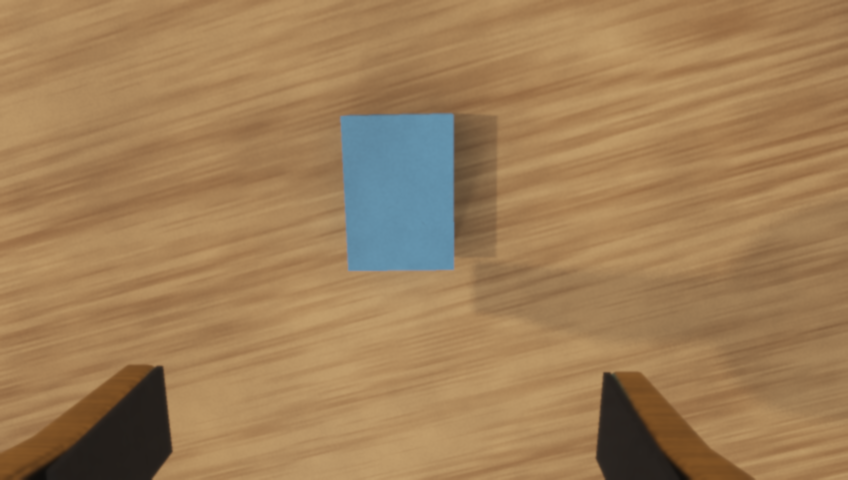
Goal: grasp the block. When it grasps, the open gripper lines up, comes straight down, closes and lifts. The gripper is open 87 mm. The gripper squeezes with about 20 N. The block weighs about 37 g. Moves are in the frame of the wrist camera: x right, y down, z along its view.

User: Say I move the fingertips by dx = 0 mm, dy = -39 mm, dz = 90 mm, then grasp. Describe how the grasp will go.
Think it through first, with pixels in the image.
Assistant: Open fingertips: [279, 228] and [520, 230]
Their height above the table: 8 mm
Way in: clear.
The fingers overlap it by 15 mm from their tips.
Width at the pads: 35 mm
Once gripped, the pads press on it head-on.
Weight: about 37 g
Center of mass: [400, 190], 15 mm horizontally from the middle of where it's gripped
The pads can hold that.
Answer: It's held firmly, and lifts cleanly.

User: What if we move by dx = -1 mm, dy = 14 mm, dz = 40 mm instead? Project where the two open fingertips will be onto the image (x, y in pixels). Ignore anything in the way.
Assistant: [228, 418] and [548, 423]

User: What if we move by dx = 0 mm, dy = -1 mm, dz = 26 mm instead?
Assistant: [215, 373] and [566, 378]
